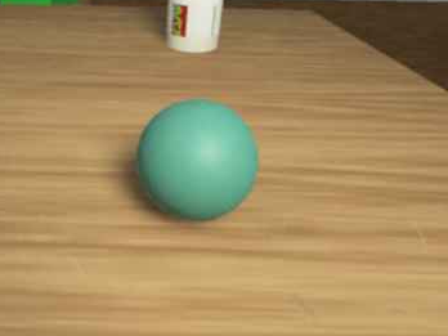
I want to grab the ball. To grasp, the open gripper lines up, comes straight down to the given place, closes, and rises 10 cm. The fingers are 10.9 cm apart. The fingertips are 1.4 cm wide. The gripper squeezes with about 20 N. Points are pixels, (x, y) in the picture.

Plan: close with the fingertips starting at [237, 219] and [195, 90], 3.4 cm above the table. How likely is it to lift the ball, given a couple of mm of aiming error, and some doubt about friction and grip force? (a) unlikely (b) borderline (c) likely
c
